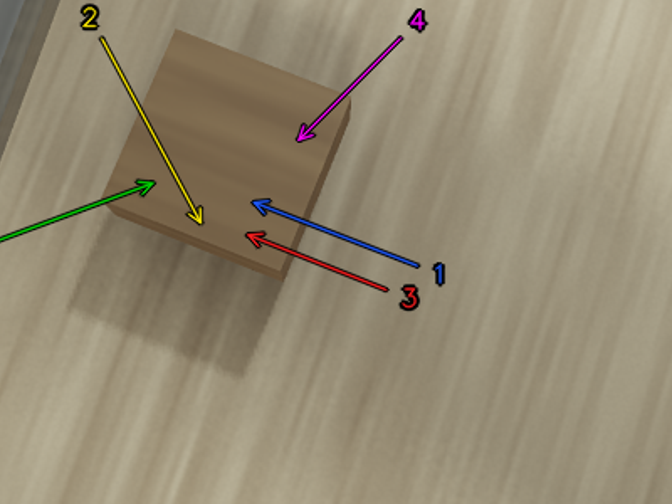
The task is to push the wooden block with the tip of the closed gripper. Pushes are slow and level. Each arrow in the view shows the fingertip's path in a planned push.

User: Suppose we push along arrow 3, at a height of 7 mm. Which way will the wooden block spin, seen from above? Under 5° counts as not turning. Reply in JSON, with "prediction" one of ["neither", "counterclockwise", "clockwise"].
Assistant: {"prediction": "clockwise"}
